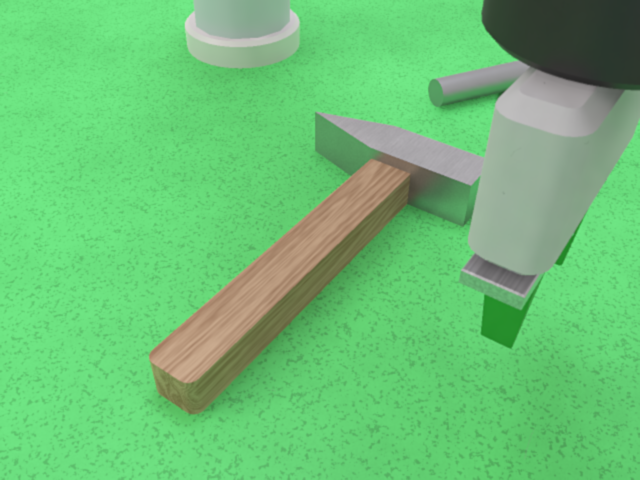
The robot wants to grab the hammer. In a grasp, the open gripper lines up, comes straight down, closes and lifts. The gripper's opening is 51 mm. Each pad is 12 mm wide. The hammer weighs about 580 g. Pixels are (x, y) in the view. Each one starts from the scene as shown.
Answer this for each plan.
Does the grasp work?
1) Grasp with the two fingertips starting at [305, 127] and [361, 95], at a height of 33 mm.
No
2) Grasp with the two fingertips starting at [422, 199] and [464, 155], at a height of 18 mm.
Yes
